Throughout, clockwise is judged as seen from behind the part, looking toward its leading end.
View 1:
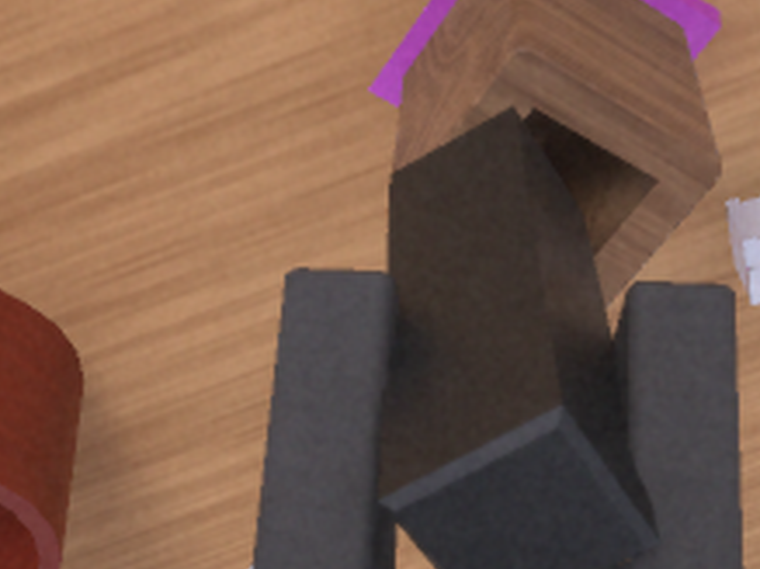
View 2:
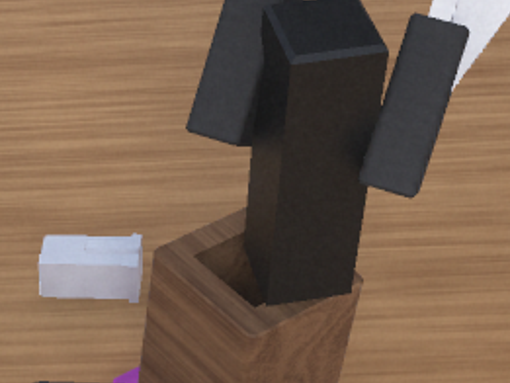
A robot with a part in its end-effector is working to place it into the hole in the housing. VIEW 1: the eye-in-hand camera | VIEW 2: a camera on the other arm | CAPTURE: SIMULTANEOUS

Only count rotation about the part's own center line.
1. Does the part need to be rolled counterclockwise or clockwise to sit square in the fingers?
Clockwise

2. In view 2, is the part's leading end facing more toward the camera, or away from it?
Away

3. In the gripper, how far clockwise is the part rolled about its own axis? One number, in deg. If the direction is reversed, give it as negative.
-32
